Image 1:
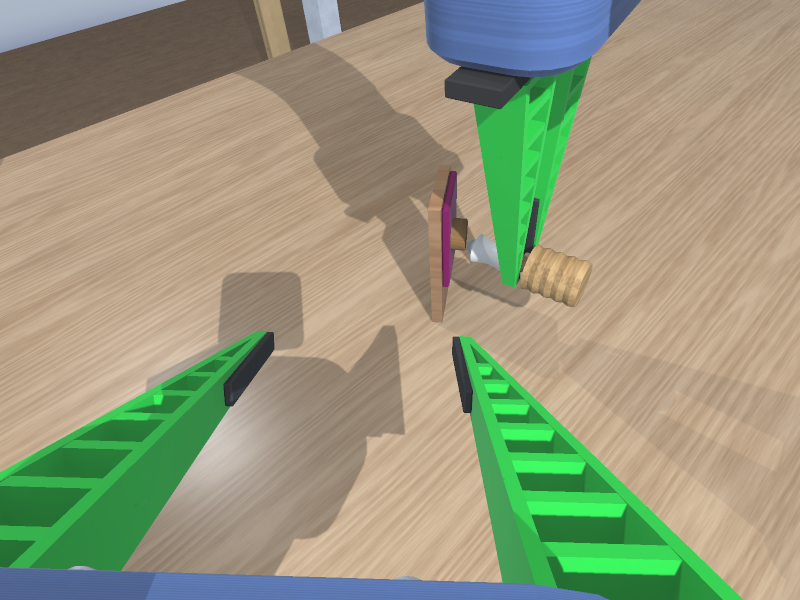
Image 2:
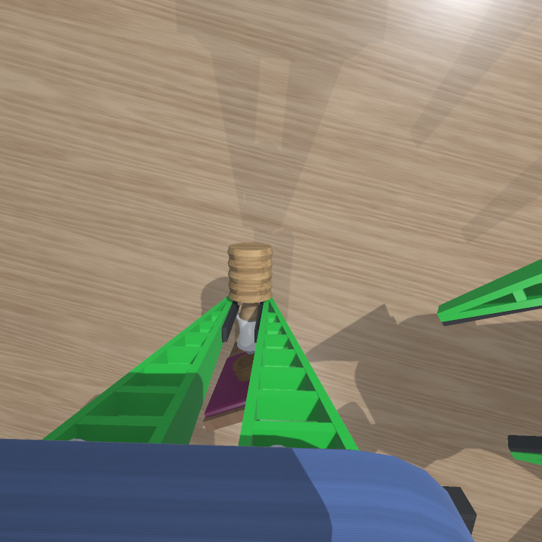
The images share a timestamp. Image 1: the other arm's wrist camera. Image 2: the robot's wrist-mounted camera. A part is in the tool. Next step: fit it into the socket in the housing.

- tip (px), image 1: (468, 244)
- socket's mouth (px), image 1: (466, 234)
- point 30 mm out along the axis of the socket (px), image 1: (523, 238)
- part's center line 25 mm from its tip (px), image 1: (510, 259)
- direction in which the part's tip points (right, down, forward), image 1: [-0.83, -0.36, 0.43]
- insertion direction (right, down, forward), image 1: [-0.98, -0.09, 0.17]
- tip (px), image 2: (250, 352)
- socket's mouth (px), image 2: (246, 360)
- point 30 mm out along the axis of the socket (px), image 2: (224, 314)
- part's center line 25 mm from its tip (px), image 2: (250, 313)
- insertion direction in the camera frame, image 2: [0.38, 0.90, 0.22]
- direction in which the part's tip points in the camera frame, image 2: [-0.02, 0.96, 0.27]
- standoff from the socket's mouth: 1.5 mm
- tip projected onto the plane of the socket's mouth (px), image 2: (251, 354)
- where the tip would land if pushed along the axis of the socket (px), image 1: (465, 244)
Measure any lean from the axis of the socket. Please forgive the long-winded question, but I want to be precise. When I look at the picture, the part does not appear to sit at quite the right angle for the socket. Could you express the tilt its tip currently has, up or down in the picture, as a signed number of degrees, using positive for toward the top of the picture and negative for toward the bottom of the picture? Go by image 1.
+14°
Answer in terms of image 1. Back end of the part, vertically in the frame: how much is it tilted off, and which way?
14°, down
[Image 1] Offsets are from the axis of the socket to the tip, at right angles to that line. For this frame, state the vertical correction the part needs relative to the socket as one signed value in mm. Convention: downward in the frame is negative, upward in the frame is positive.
+5.3 mm
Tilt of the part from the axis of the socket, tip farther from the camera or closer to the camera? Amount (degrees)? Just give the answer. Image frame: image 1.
18° farther
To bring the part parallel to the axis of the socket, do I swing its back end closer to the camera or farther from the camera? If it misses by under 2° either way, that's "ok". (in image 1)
farther
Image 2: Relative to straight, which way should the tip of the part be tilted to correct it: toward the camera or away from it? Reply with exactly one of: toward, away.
toward
